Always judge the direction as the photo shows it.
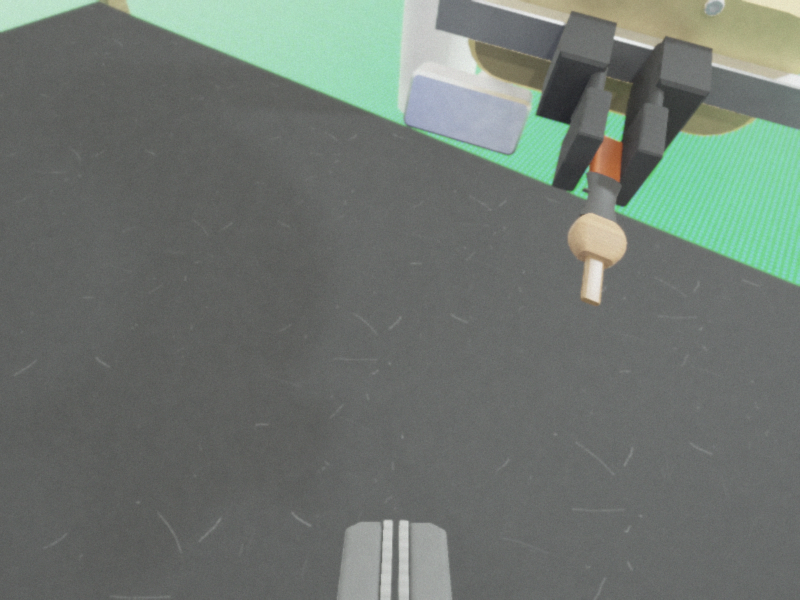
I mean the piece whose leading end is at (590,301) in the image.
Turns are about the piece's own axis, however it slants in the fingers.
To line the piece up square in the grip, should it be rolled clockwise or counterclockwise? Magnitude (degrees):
8 degrees counterclockwise
